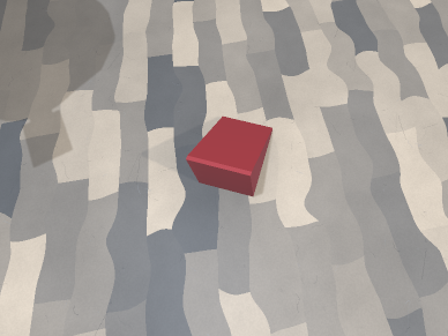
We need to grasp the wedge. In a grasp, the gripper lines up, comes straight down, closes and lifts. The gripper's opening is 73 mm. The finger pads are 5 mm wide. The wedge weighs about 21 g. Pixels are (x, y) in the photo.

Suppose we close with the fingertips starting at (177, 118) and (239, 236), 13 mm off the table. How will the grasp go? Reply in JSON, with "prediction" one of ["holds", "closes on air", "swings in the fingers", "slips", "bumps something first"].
{"prediction": "slips"}
